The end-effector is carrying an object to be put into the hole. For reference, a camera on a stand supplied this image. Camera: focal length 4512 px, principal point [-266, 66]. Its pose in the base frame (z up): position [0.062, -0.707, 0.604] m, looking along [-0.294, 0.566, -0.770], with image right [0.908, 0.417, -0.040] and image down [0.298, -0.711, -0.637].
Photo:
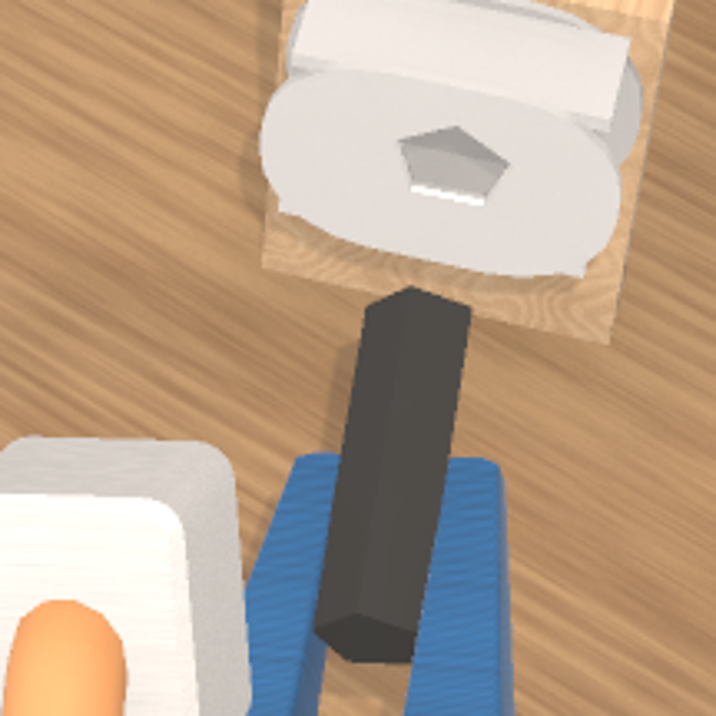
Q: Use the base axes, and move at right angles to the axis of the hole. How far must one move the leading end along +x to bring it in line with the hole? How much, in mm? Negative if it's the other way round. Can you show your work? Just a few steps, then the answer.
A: Move right ≈ -1.7 mm, along [0.99, 0.12, -0.08]
Move farther from the camera ≈ 7.6 mm, along [-0.08, -0.01, -1.00]
x: -1.7 × 0.99 + 7.6 × -0.08 = -2.3 mm
=> -2.3
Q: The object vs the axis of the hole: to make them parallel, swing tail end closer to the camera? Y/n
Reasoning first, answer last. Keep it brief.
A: If it were straight, the object would be seen about 53° from end-on
It's seen about 60° from end-on
Its tail end leans 60 - 53 = 7° farther from the camera, so its leading end points closer to the camera
=> yes
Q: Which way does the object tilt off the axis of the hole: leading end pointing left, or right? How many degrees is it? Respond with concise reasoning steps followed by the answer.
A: Leading end at [422, 315]
50 mm back along its center line: [373, 619]
If it were straight, that would be at [348, 593]
The difference has a component of 31.2 px right
At about 7.25 px/mm, that's 31.2 / 7.25 = 4.3 mm
Its tail end leans asin(4.3 / 50) = 5° that way, so its leading end points left
=> 5 degrees left
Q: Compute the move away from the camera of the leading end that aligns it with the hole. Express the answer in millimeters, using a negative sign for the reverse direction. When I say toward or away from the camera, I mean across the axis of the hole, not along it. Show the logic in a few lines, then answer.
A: Leading end at [422, 315], hole at [451, 166]
Gap along the axis ≈ 34.4 mm
Pushed straight in, it lands at [470, 138]
Its miss has a component of 31.3 px closer to the camera
Scale that way ≈ 4.13 px/mm
Offset = 31.3 / 4.13 = 7.6 mm
=> +7.6
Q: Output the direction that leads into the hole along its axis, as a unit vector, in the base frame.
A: [-0.12, 0.99, 0.00]
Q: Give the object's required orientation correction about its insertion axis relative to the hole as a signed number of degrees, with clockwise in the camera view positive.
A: 15°
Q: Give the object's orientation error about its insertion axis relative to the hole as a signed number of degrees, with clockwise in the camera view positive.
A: -15°
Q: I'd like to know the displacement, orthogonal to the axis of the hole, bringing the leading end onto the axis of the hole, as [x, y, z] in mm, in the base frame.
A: [-2.2, -0.3, -7.4]
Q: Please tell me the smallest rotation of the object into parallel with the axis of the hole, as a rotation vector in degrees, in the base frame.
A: [-6, -1, -4]
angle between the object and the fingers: 0 degrees
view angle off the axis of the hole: 52 degrees
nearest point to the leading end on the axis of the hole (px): [403, 342]
